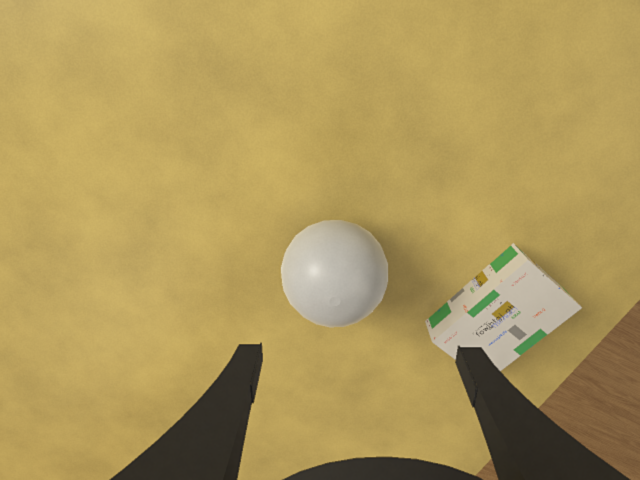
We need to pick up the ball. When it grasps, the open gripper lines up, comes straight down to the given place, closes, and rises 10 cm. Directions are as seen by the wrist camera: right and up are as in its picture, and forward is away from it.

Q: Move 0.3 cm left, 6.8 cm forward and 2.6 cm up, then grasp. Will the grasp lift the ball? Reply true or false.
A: false

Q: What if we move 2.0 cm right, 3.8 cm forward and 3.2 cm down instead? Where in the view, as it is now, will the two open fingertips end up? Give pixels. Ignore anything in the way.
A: (323, 406) and (477, 408)

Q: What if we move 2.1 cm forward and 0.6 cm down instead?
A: (269, 354) and (439, 356)
